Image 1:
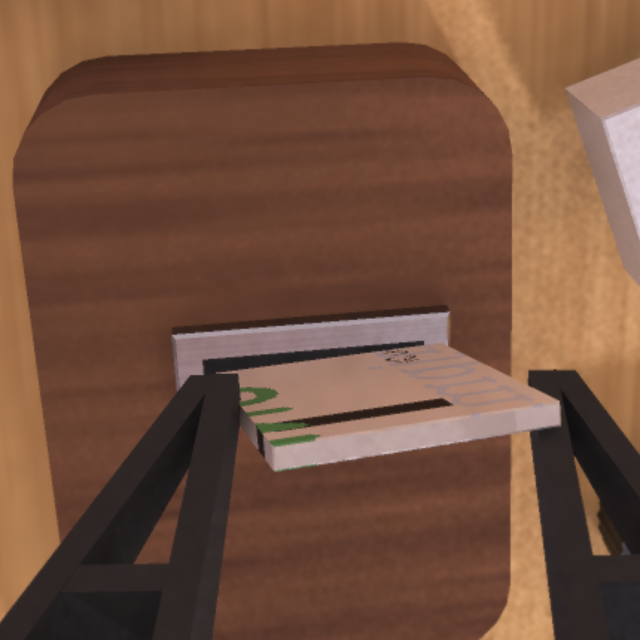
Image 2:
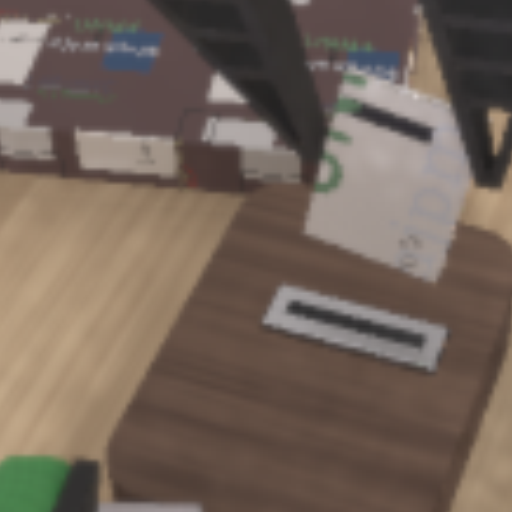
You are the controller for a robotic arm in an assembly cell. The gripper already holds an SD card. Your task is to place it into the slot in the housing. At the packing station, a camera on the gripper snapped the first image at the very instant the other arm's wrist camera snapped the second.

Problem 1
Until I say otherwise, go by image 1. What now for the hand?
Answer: Swing the SD card's tail end 10.4° left and 13.1° away from the camera, pivoting on its leading end. Move the SD card 0.0016 m left and 0.0050 m away from the camera. Then guide it straight in.

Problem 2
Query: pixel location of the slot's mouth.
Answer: (315, 362)

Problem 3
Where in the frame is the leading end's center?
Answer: (331, 367)

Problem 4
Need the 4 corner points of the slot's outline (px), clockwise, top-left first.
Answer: (202, 359), (424, 340), (424, 365), (204, 385)

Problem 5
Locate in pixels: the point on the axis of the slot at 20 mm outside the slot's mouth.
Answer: (332, 447)

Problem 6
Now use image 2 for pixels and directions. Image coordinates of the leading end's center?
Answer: (370, 255)

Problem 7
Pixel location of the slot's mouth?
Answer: (355, 324)

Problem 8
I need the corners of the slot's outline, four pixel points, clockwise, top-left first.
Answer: (290, 299), (427, 335), (422, 349), (284, 312)

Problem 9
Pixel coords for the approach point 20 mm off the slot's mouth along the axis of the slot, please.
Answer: (356, 244)

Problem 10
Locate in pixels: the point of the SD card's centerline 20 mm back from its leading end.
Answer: (399, 157)

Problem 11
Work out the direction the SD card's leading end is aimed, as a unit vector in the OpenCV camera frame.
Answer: [-0.21, 0.81, 0.54]

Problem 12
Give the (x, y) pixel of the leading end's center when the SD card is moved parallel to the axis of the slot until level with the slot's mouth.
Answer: (369, 304)

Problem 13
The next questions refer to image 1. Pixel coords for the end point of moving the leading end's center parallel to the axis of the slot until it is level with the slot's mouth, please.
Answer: (320, 320)

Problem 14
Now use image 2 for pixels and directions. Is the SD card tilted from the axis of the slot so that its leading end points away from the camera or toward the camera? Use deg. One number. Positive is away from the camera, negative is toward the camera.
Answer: -11.1
